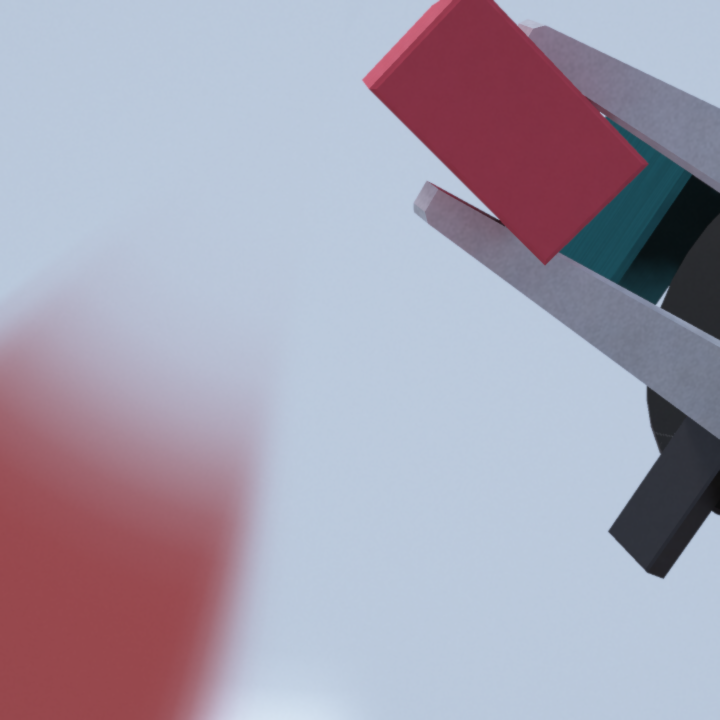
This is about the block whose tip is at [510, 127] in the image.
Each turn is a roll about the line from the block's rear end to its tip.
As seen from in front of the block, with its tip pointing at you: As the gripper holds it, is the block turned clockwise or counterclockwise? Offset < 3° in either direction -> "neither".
Clockwise
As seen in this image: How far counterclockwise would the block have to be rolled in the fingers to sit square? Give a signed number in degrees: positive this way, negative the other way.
14
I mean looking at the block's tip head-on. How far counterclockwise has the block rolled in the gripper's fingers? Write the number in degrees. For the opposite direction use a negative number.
-14
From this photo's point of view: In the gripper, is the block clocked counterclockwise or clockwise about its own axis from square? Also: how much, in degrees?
Clockwise, 14°
